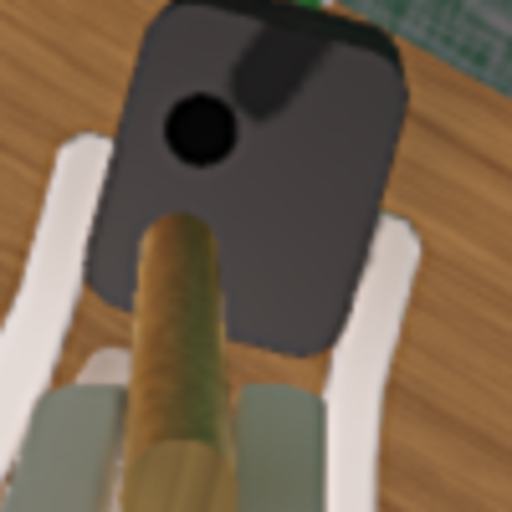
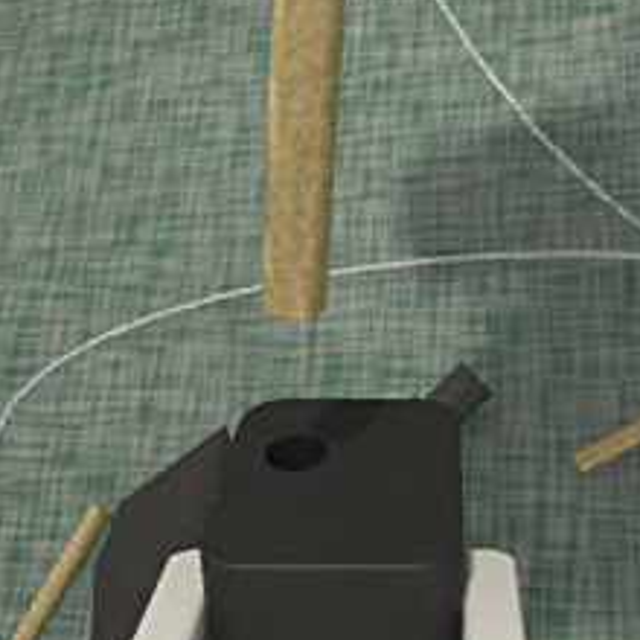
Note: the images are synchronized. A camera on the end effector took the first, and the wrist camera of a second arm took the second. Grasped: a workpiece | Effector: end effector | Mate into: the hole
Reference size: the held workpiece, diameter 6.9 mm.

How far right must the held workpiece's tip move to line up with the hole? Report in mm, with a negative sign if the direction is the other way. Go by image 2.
-0.7
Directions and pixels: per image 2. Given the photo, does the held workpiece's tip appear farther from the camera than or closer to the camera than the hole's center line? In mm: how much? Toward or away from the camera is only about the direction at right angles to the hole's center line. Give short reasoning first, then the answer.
Tip at (293, 304), hole at (296, 452)
Gap along the axis ≈ 23.0 mm
Pushed straight in, it lands at (305, 484)
Its miss has a component of 32.4 px closer to the camera
Scale that way ≈ 4.89 px/mm
Offset = 32.4 / 4.89 = 6.6 mm
So: closer, 6.6 mm
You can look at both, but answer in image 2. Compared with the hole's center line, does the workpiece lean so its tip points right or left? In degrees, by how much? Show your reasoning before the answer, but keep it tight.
Tip at (293, 304)
20 mm back along its center line: (302, 120)
If it were straight, that would be at (281, 119)
The difference has a component of 21.0 px right
At about 10.27 px/mm, that's 21.0 / 10.27 = 2.0 mm
Its rear end leans asin(2.0 / 20) = 6° that way, so its tip points left
So: left, 6°
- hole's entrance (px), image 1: (201, 130)
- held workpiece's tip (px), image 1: (179, 250)
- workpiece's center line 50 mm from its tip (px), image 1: (178, 464)
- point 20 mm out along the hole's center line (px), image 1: (181, 169)
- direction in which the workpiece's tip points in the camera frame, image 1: [-0.10, -0.02, 0.99]
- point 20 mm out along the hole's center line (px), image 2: (286, 304)
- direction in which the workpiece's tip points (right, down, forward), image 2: [-0.10, 0.92, 0.37]
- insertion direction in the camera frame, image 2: [0.00, 0.92, 0.39]
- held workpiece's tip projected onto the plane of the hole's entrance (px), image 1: (202, 194)
